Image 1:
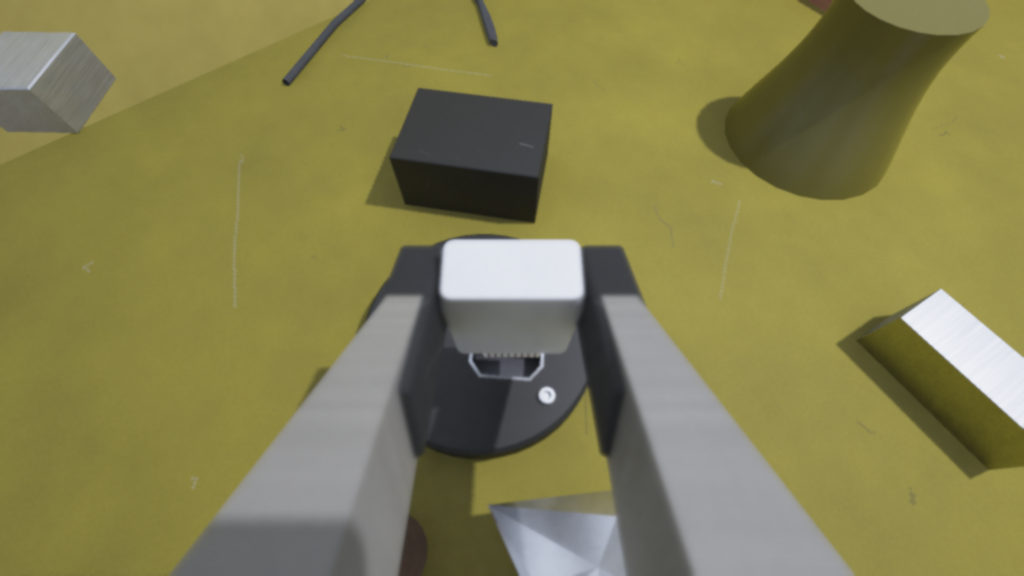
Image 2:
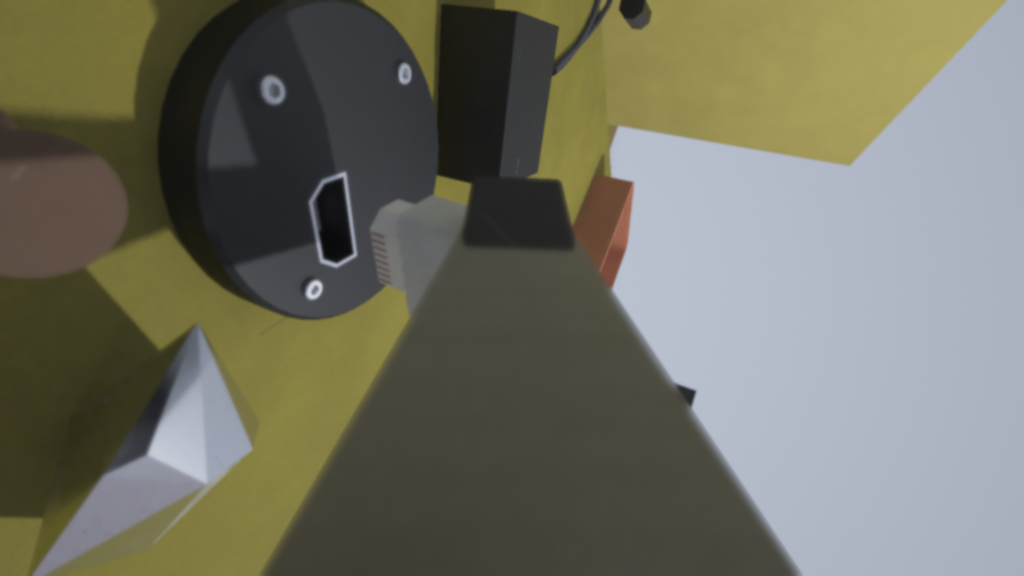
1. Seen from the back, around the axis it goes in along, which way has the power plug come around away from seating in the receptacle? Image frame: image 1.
Counterclockwise
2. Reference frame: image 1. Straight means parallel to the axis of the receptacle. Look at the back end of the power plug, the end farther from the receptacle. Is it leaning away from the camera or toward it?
Toward it
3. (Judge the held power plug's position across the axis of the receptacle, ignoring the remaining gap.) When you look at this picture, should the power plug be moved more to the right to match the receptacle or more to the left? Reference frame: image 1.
left
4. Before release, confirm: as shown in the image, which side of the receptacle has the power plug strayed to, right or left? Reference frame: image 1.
Right
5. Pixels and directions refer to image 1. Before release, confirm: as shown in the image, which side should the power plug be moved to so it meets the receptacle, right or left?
Left
